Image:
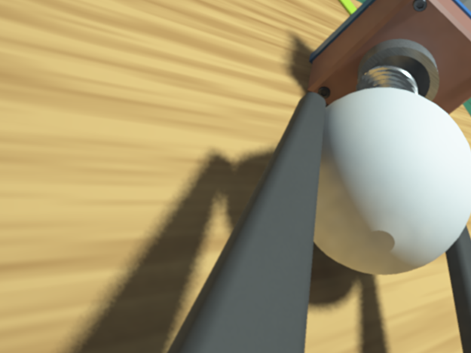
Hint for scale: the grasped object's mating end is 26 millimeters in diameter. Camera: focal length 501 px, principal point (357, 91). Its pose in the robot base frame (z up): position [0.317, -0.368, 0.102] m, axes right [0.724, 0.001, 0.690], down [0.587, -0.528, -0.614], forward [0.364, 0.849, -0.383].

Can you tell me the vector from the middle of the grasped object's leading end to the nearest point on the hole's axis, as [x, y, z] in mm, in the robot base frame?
[4.1, -0.1, 3.0]
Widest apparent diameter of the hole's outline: 64 px
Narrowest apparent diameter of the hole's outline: 54 px
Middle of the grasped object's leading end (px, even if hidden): (387, 92)
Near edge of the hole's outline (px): (395, 55)
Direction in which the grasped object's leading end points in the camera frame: [0.08, -0.44, 0.89]
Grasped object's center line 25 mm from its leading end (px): (385, 123)
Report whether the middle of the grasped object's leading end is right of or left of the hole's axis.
Left
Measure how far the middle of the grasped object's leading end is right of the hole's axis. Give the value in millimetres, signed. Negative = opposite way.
-5
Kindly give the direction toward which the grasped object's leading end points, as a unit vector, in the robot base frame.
[0.12, 0.99, -0.02]
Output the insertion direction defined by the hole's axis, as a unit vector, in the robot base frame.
[0.02, 1.00, 0.00]
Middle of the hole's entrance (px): (398, 83)
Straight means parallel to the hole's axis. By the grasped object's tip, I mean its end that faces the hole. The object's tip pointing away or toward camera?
away
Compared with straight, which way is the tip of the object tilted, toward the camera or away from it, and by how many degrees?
Away from the camera, 5°
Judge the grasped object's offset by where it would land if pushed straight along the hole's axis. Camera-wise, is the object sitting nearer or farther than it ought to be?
nearer
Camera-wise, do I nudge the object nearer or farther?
farther
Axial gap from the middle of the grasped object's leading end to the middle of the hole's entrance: 8 mm
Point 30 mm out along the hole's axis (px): (402, 124)
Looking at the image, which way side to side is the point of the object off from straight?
Right
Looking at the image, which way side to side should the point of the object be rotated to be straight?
Left
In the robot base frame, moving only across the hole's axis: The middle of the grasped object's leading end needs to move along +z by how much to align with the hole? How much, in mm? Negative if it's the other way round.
3
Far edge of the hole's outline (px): (400, 110)
